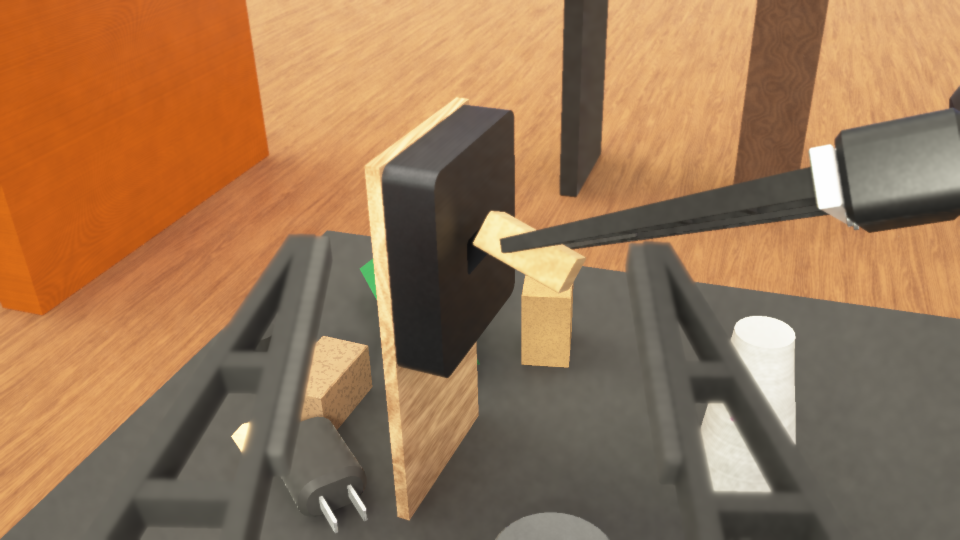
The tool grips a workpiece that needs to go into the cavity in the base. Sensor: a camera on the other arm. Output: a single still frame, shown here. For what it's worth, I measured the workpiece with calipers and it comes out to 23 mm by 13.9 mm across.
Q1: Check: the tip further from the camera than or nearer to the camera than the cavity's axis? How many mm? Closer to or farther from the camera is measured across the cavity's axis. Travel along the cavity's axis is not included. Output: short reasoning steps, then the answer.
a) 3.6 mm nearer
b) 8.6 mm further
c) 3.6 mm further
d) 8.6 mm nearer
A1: Tip at [489, 228], cavity at [479, 245]
Gap along the axis ≈ 5.9 mm
Pushed straight in, it lands at [474, 225]
Its miss has a component of 8.3 px nearer to the camera
Scale that way ≈ 0.96 px/mm
Offset = 8.3 / 0.96 = 8.6 mm
So: d
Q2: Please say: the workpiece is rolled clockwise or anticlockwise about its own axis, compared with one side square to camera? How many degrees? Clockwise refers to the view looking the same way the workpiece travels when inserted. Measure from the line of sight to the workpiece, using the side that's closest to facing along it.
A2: 7° anticlockwise
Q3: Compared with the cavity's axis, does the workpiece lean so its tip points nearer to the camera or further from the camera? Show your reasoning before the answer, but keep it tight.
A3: If it were straight, the workpiece would be seen about 70° from end-on
It's seen about 77° from end-on
Its back end leans 77 - 70 = 7° further from the camera, so its tip points nearer to the camera
So: Nearer
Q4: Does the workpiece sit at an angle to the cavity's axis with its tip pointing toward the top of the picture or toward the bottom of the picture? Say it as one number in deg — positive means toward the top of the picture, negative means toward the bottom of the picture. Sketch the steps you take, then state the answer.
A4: Tip at [489, 228]
30 mm back along its center line: [559, 267]
If it were straight, that would be at [567, 241]
The difference has a component of 27.4 px toward the bottom of the picture
At about 2.79 px/mm, that's 27.4 / 2.79 = 9.8 mm
Its back end leans asin(9.8 / 30) = 19° that way, so its tip points toward the top of the picture
So: 19
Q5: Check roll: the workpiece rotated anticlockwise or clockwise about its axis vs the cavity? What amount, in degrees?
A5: 27° clockwise
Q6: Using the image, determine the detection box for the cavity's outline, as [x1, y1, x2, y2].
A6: [466, 214, 492, 276]
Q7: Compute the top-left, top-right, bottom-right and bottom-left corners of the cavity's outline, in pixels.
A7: [491, 214], [492, 248], [467, 276], [466, 241]
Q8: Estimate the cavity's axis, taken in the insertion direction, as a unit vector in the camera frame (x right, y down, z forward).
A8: [-0.92, -0.17, 0.35]
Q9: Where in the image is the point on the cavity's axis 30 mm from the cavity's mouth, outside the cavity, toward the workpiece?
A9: [554, 258]
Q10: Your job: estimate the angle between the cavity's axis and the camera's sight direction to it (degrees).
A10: 69
